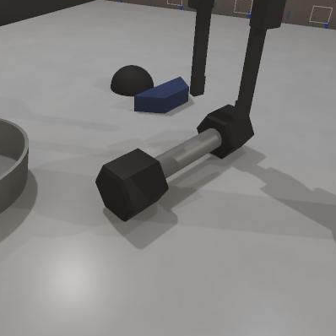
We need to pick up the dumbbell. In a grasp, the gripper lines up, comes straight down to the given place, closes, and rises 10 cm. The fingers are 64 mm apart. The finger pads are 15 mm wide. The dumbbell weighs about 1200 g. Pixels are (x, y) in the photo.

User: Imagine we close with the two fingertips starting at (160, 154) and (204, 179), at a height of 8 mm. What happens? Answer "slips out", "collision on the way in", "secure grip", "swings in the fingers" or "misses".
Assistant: secure grip
